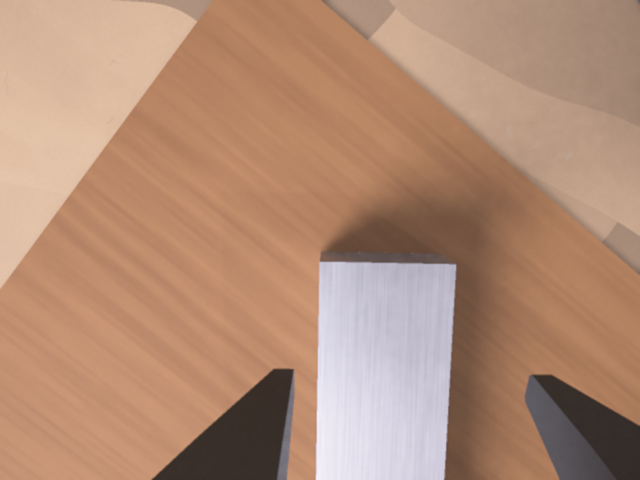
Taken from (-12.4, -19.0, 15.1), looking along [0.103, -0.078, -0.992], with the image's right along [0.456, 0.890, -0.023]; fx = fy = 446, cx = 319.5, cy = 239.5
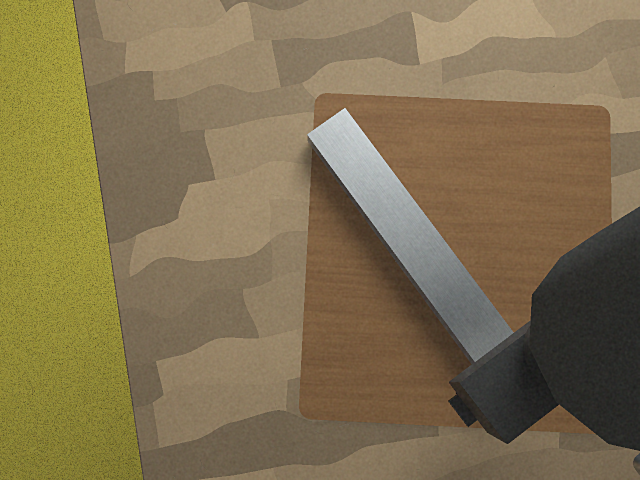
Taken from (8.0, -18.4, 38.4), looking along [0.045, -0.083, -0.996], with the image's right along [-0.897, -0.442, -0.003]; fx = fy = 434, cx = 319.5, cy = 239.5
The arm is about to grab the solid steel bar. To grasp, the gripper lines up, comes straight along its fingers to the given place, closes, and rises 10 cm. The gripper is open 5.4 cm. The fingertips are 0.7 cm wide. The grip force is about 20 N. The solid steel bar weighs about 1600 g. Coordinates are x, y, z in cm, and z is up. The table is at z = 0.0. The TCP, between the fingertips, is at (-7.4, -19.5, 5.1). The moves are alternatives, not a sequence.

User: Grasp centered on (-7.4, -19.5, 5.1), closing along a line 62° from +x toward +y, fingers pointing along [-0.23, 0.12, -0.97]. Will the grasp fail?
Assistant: Yes.

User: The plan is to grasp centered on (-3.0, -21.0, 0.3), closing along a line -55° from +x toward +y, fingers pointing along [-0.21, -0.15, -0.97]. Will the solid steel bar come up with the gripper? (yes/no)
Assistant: no
